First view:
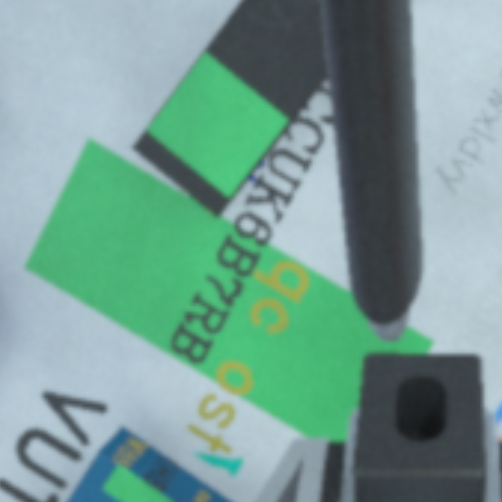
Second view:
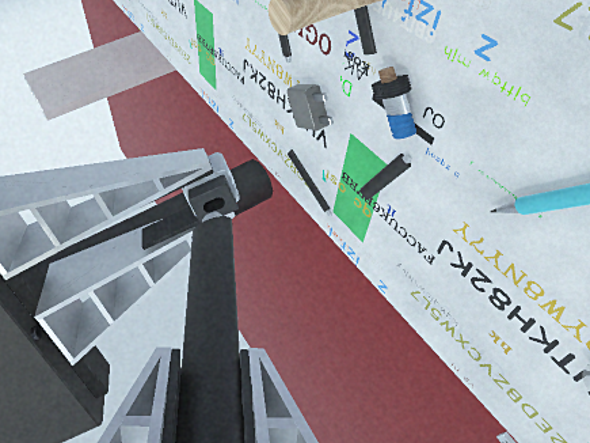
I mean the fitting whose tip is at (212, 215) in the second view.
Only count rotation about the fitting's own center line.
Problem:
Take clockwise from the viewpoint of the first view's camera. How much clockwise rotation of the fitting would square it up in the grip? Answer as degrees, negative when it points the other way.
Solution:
+25
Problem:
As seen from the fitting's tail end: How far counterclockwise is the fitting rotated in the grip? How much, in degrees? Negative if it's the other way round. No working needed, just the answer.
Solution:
+25
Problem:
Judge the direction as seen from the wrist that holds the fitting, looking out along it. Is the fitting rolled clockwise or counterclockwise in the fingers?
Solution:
counterclockwise
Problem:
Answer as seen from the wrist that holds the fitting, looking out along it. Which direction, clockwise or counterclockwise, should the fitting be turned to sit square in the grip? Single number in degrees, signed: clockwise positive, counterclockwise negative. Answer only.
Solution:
+25
